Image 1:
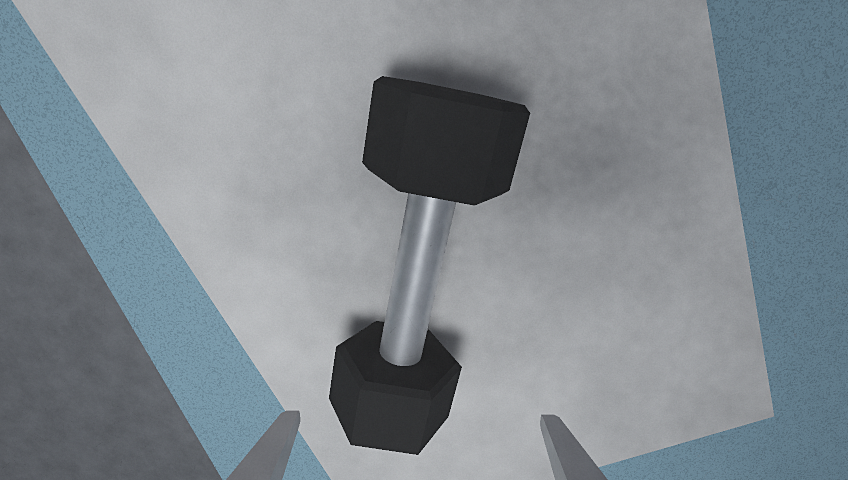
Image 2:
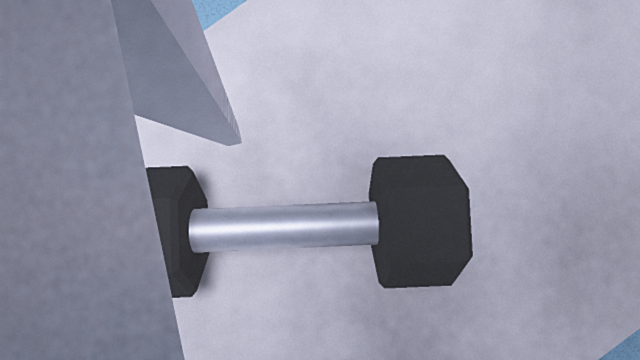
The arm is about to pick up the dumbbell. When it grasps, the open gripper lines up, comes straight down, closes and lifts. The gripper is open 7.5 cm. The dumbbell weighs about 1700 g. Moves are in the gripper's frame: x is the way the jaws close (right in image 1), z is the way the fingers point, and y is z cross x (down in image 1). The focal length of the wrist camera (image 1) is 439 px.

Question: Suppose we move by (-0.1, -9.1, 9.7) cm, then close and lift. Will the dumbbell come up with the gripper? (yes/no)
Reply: no
